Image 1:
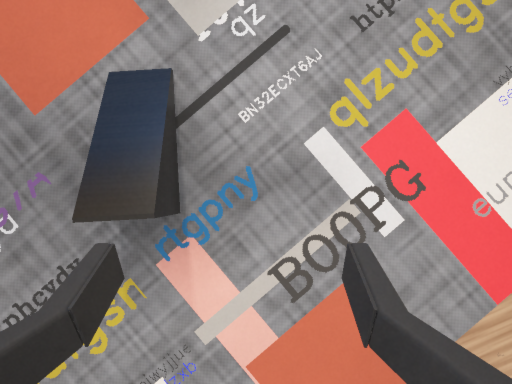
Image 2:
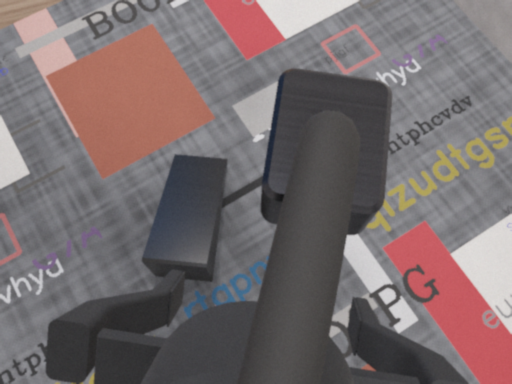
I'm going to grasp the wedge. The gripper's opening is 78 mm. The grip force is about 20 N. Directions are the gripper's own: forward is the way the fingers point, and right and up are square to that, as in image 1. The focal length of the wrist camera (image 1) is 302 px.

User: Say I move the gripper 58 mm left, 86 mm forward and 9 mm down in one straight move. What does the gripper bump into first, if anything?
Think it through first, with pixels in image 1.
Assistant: Path of the gripper's tip: [231, 261] to [148, 177]
Height above the table: 55 mm to -25 mm
After 24 mm, a finger hits the wedge at [87, 222].
Answer: The wedge
